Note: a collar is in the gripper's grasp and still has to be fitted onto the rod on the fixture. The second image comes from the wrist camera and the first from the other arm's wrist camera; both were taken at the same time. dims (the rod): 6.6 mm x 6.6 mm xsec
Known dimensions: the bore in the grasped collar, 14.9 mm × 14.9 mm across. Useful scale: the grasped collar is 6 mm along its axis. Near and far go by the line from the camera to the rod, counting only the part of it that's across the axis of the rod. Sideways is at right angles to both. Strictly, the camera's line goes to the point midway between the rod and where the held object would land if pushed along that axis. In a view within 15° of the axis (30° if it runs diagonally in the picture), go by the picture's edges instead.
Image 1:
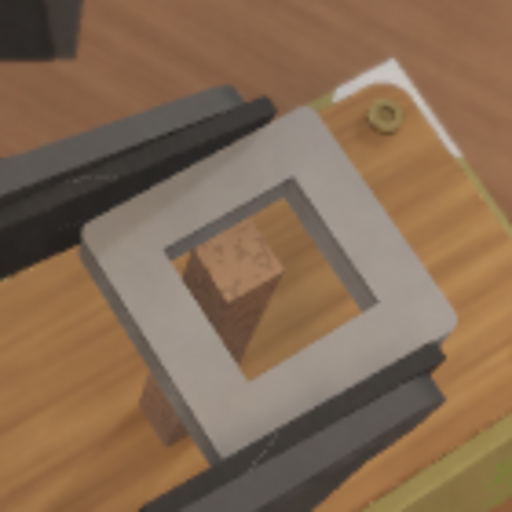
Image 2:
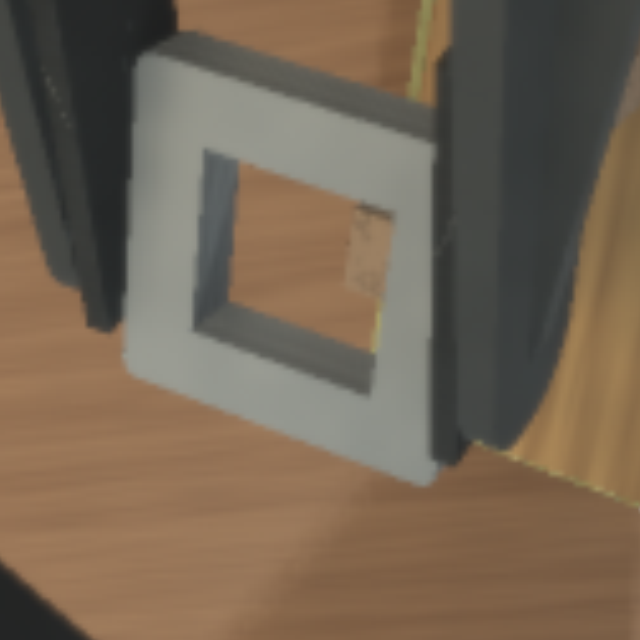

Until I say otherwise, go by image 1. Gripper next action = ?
Move the collar 3.6 mm to the left and 3.0 mm further from the camera. Then guide it straight on.

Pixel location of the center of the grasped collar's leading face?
(262, 296)

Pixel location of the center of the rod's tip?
(238, 258)

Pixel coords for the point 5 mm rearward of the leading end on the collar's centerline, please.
(270, 278)

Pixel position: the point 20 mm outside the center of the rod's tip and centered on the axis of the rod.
(270, 180)

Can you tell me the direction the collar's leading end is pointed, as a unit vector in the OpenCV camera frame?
[-0.20, 0.49, 0.85]

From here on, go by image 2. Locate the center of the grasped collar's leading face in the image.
(324, 244)

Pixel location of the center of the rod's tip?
(388, 262)

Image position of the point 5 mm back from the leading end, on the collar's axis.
(291, 272)

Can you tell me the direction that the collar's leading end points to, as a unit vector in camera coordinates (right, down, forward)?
[0.43, -0.46, 0.78]

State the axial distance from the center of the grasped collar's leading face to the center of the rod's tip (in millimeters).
1.3 mm

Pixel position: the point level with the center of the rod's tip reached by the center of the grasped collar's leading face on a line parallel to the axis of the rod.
(332, 237)

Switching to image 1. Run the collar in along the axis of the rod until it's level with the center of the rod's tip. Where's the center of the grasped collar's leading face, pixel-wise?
(260, 300)

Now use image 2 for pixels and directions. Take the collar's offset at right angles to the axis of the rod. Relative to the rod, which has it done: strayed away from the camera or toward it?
away

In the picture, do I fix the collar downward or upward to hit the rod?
Fix it downward in the picture.

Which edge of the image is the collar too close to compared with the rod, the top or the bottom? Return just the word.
top
